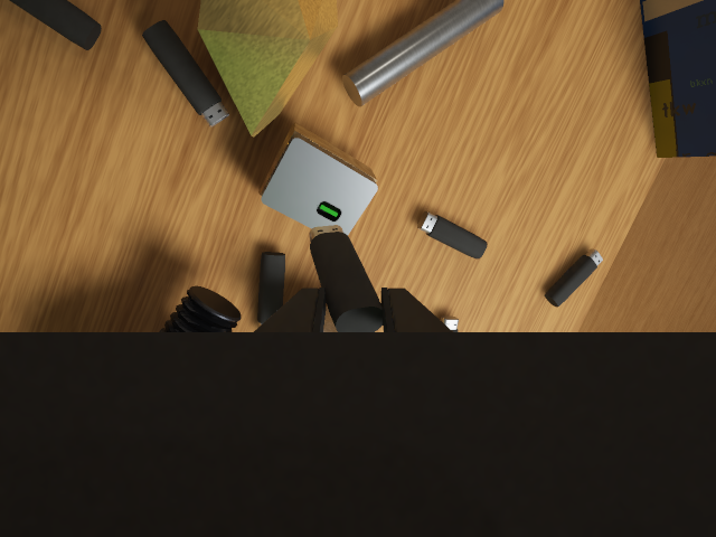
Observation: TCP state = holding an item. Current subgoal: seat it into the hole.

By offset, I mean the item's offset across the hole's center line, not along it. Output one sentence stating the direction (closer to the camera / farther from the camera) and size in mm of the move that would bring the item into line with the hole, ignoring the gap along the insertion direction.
Move it 12 mm farther from the camera.
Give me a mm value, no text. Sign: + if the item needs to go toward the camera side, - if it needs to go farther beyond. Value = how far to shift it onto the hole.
-12
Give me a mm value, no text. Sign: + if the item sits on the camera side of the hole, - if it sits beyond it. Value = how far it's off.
12
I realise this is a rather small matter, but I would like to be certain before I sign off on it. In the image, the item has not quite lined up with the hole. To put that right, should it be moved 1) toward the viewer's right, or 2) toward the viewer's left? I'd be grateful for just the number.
1
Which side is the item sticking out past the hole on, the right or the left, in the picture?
left
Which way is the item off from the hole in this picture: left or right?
left
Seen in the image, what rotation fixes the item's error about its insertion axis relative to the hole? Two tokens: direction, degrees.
clockwise 32
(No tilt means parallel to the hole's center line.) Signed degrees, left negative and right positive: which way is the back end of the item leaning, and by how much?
+7°
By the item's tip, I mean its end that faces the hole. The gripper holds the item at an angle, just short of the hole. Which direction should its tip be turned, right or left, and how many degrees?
Right, 7 degrees
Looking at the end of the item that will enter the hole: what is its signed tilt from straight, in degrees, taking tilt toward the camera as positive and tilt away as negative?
5°
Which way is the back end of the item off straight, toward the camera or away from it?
Away from the camera, by 5°.
